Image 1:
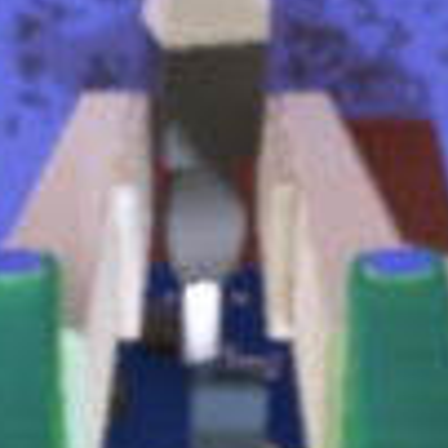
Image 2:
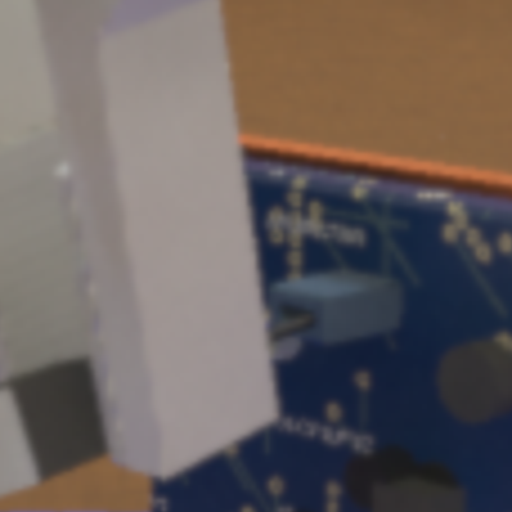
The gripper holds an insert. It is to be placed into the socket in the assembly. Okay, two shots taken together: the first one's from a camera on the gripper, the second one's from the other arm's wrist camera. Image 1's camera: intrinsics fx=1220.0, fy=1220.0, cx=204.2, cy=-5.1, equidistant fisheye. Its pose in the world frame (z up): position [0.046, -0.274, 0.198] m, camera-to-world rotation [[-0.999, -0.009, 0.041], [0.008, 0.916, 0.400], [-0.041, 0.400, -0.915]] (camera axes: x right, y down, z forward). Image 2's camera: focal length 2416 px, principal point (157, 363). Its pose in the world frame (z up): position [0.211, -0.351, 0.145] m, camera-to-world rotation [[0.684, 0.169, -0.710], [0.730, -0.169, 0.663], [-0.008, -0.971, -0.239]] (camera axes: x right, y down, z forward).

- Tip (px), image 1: (200, 357)
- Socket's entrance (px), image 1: (230, 375)
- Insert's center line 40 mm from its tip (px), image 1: (205, 20)
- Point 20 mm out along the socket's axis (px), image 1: (233, 233)
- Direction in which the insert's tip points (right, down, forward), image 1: [-0.02, 0.96, 0.29]
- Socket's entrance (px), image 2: (296, 315)
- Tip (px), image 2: (301, 322)
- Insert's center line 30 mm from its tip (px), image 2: (69, 411)
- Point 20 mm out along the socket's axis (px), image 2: (147, 347)
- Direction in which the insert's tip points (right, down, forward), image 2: [0.74, -0.28, 0.62]
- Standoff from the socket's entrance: 0.28 cm
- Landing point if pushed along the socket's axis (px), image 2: (321, 318)
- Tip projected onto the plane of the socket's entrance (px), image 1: (199, 376)
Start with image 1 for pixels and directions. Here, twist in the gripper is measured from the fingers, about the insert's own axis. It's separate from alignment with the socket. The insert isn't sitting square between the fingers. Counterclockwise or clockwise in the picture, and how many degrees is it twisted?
Counterclockwise, 16°
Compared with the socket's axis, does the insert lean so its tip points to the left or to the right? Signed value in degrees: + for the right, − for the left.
0
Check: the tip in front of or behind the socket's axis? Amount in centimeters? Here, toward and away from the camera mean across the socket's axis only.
In front, 0.01 cm
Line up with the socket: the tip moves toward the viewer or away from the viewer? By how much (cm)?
Away, 0.01 cm
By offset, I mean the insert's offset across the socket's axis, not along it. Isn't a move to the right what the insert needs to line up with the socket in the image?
Yes
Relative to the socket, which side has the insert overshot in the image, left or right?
Left
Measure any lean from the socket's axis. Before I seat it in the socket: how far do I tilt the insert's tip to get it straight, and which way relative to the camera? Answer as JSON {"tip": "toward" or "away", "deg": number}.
{"tip": "away", "deg": 7}
